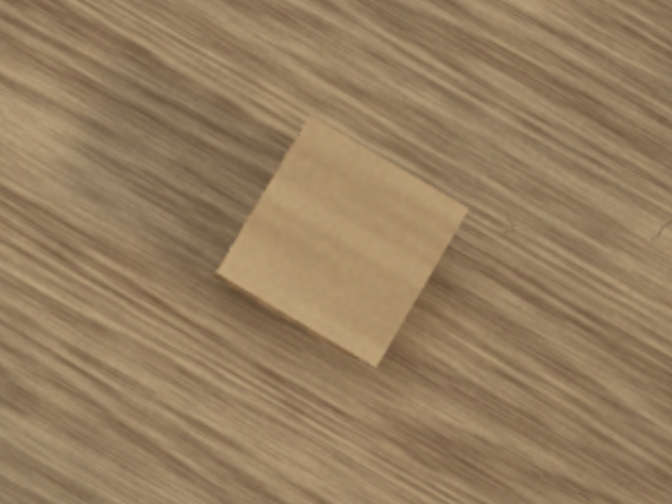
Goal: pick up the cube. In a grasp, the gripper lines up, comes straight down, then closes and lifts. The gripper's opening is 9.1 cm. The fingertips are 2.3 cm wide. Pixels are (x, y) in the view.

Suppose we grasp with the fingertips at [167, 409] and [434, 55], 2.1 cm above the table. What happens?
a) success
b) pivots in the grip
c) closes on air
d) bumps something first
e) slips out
a
